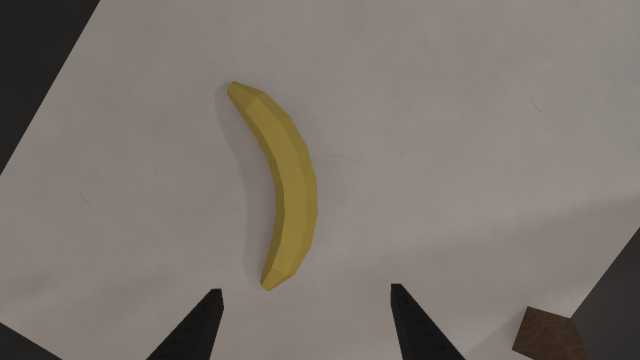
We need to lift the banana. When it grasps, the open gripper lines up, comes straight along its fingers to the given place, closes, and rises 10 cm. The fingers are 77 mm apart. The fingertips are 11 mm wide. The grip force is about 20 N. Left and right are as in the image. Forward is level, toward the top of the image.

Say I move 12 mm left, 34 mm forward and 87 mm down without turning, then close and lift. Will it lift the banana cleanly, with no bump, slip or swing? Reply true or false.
false

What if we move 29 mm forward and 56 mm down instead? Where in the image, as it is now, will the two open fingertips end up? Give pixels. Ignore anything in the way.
(244, 212) and (376, 208)

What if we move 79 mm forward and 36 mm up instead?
(192, 122) and (411, 115)
